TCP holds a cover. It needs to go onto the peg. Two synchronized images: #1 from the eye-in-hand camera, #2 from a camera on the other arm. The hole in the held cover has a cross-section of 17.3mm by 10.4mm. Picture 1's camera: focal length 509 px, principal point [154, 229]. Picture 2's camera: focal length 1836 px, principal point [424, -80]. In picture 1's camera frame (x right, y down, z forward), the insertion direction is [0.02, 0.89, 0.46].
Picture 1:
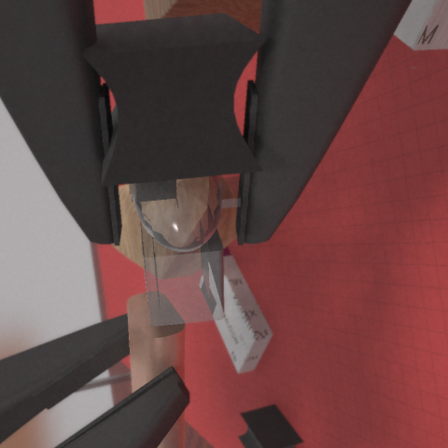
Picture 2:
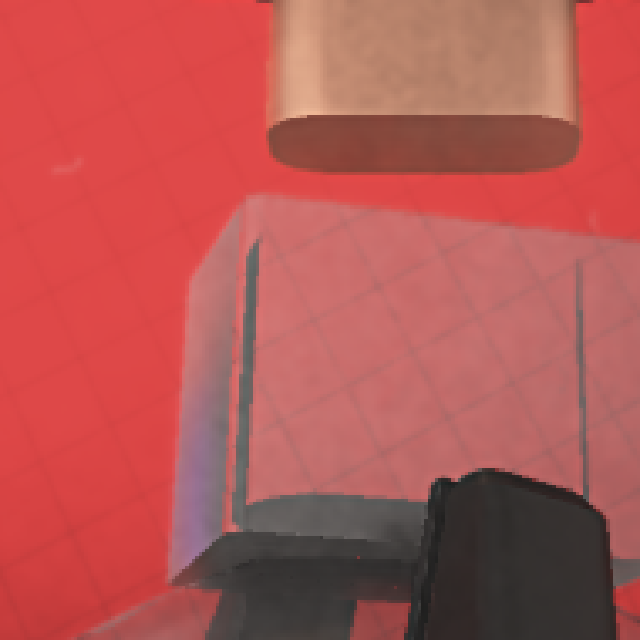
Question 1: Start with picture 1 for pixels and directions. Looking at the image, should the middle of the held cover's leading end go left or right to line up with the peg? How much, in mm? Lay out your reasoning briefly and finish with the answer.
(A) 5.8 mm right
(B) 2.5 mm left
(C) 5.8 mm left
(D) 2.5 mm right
Leading end at [181, 291], peg at [155, 313]
Gap along the axis ≈ 4.3 mm
Pushed straight on, it lands at [181, 307]
Its miss has a component of 26.9 px right
Scale that way ≈ 4.67 px/mm
Offset = 26.9 / 4.67 = 5.8 mm
So: C
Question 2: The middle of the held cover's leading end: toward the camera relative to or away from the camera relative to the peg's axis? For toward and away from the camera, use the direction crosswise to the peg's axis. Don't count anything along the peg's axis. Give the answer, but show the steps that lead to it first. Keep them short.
Picture 1: leading end at [181, 291], peg at [155, 313]
Picture 2: leading end at [413, 261], peg at [424, 145]
Let g be the gap along the axis, d the offset away from picture 1's camera, and s the offset to the right in picture 1
s ≈ 5.8 mm
In picture 1 it looks 4.4 mm out along the axis: 0.8 g + 0.6 d - 0.02 s = 4.4
In picture 2 it looks -0.6 mm across the axis (right is positive): 0.92 d - 0.38 s = -0.6
Solving: g = 4.3 mm, d = 1.7 mm
So: away
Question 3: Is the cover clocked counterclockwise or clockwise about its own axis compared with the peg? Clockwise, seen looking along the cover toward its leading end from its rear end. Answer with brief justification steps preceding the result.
Across its leading end, its midline runs from [147, 294] to [216, 287]
Matched to the peg, that would run from [149, 301] to [212, 281]
So it's rolled about 18° clockwise
So: clockwise
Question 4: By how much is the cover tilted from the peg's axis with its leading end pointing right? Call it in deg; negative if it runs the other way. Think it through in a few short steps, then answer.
Leading end at [181, 291]
50 mm back along its center line: [166, 43]
If it were straight, that would be at [182, 41]
The difference has a component of 15.6 px left
At about 6.06 px/mm, that's 15.6 / 6.06 = 2.6 mm
Its rear end leans asin(2.6 / 50) = 3° that way, so its leading end points right
So: 3
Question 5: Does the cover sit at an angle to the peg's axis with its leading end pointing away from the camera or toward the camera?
away
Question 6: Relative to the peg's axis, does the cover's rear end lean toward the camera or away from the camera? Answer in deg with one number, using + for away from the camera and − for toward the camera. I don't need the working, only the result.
-2
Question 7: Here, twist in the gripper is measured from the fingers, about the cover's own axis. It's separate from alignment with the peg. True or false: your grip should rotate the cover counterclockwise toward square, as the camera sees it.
False
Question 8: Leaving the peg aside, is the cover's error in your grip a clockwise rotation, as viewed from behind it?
No
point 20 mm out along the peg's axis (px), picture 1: [152, 229]
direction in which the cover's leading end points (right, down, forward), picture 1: [0.08, 0.87, 0.49]
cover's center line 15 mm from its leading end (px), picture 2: [411, 555]
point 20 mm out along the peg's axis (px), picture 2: [424, 556]
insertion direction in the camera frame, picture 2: [0.00, -0.89, 0.45]
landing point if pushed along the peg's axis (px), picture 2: [413, 183]
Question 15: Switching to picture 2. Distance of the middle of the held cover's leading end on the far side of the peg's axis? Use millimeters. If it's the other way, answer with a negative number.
6.0
